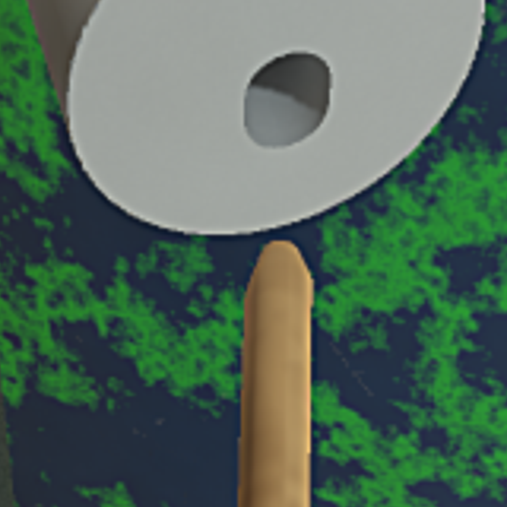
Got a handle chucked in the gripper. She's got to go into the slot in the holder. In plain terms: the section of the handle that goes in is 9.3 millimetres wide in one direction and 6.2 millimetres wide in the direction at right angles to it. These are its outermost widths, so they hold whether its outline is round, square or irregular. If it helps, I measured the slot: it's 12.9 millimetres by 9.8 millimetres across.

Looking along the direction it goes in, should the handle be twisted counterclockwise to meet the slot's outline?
Yes.

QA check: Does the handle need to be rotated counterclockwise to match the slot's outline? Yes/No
Yes

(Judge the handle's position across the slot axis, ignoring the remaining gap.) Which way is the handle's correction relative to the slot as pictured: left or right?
Right

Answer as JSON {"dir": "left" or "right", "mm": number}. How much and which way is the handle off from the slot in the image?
{"dir": "left", "mm": 7}

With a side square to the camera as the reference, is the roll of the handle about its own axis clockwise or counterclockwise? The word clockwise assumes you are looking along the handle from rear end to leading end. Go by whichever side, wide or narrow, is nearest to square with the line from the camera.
Clockwise

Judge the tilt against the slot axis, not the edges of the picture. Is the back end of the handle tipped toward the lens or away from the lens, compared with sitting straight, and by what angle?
Toward the lens, 6°

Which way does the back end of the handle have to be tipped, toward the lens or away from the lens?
Away from the lens

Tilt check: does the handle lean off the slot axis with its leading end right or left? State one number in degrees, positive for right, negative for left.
17

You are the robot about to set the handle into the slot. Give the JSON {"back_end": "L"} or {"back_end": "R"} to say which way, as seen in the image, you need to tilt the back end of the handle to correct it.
{"back_end": "R"}
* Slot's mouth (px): (287, 102)
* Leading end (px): (278, 259)
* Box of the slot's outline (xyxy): [244, 52, 330, 147]
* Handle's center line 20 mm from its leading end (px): (274, 424)
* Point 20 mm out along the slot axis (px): (344, 246)
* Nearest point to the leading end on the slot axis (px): (341, 238)
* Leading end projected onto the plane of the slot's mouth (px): (226, 121)
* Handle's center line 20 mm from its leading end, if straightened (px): (337, 418)
